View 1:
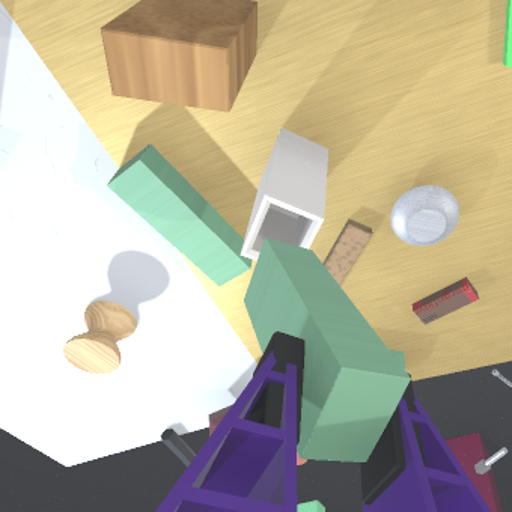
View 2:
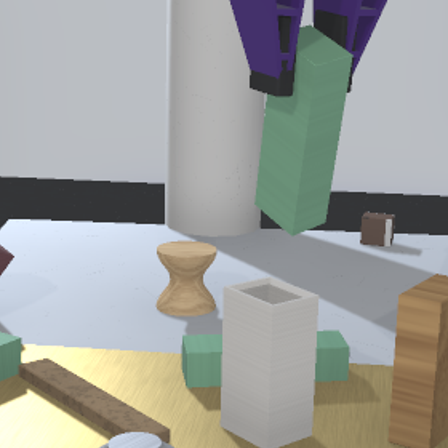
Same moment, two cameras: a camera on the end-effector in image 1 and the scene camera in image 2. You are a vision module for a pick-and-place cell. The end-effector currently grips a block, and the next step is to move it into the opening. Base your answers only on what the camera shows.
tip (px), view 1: [277, 275]
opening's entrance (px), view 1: [280, 237]
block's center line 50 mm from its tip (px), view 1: [317, 348]
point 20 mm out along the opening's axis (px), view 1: [275, 266]
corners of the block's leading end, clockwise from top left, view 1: [265, 236], [312, 250], [289, 310], [243, 300]
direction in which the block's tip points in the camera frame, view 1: [-0.33, -0.47, 0.82]
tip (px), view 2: [289, 213]
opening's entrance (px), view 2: [271, 290]
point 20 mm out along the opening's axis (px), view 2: [272, 246]
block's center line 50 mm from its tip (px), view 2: [303, 113]
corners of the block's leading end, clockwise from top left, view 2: [254, 204], [287, 191], [325, 222], [292, 236]
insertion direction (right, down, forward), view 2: [-0.08, 0.96, 0.29]
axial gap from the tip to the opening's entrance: 36.4 mm
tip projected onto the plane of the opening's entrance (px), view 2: [286, 296]
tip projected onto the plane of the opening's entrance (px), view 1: [287, 220]

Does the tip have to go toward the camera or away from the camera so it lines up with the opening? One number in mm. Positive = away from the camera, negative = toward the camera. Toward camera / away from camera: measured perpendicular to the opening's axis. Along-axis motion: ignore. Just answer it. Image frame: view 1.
9.2

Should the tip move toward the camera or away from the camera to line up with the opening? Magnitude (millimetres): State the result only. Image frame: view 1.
away, 9.2 mm

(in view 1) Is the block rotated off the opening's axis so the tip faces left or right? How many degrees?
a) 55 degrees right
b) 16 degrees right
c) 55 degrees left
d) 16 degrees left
d

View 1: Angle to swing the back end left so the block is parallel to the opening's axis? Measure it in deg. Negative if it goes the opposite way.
16

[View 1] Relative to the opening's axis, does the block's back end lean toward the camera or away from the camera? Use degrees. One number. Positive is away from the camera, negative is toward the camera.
-18

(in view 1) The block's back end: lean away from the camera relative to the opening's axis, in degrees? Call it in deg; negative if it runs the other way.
-18

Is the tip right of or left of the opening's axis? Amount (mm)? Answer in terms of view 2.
right, 6.6 mm
